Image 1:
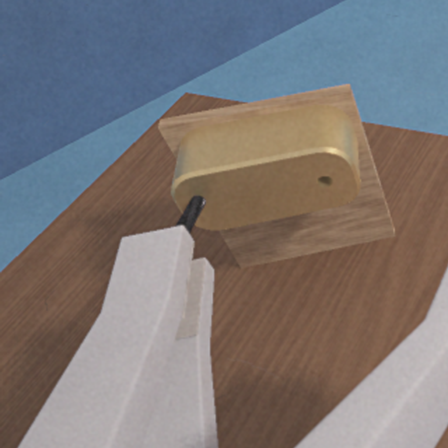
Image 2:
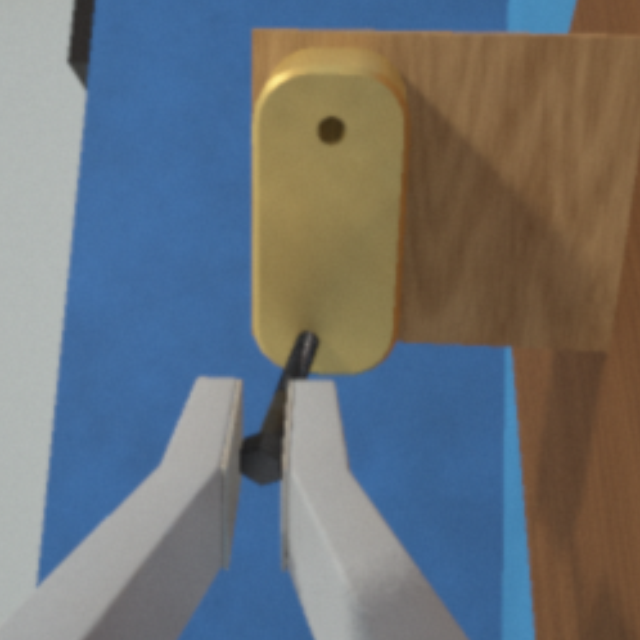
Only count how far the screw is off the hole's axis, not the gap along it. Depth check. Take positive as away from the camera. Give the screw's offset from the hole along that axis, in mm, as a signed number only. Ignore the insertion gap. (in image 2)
+42.3

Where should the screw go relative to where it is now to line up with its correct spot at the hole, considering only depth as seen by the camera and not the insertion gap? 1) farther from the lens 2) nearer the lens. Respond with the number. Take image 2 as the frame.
2

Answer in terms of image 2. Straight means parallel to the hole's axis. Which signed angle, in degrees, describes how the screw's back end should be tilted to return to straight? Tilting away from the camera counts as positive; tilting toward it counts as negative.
-11°

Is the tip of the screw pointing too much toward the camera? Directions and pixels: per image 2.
Yes

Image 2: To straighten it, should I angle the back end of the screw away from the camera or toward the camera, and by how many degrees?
Toward the camera, 11 degrees

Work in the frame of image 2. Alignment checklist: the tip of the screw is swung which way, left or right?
right
